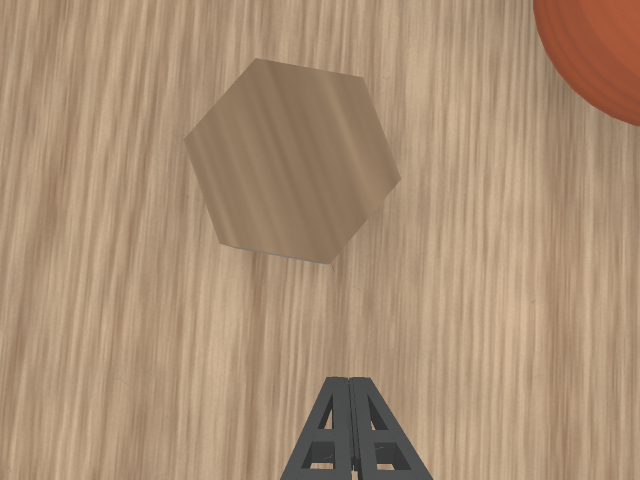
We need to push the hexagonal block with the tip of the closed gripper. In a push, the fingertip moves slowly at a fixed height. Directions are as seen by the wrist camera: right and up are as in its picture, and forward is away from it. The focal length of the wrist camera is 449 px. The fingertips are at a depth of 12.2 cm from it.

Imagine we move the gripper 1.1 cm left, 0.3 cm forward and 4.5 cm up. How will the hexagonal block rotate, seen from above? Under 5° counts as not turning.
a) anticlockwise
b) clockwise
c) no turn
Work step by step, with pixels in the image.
The push goes from [347, 383] to [306, 219].
In the image, it goes mostly up.
The center of mass is at [294, 169].
The push's line passes through the center of mass.
Pushing up, through the center of mass, slides it with almost no turn.
Answer: c

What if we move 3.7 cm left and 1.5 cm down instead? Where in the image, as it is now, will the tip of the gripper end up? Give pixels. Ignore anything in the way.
[209, 438]

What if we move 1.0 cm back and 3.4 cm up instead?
[350, 260]
